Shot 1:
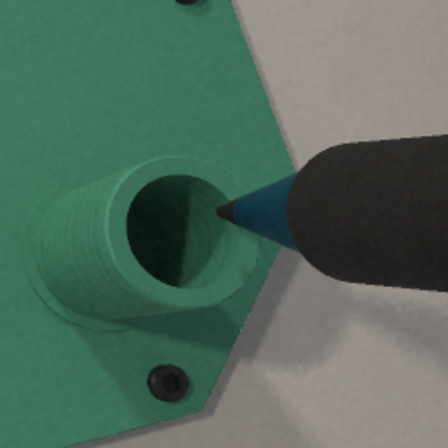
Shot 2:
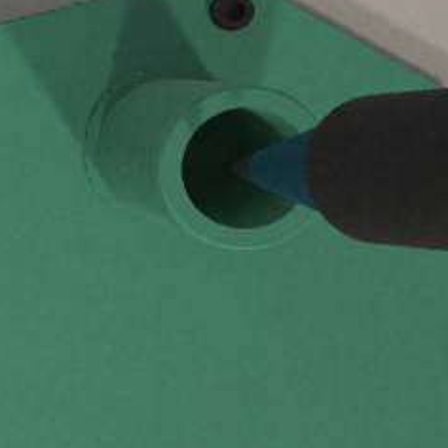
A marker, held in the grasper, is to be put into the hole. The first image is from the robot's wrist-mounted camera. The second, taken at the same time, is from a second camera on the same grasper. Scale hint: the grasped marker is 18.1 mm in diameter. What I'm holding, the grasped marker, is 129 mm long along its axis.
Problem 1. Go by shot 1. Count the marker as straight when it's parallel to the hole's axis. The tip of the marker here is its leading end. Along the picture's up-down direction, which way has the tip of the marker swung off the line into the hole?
Upward
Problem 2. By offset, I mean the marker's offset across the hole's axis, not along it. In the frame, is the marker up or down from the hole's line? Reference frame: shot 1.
It's up from the line in the frame.
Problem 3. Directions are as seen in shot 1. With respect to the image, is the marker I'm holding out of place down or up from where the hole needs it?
up
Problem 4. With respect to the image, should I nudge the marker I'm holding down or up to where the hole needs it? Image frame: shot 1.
down
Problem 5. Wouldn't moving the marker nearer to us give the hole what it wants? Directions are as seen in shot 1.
Yes
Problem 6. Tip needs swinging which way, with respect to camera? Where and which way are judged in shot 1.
Toward the camera.
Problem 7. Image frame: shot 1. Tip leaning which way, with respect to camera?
Away from the camera.
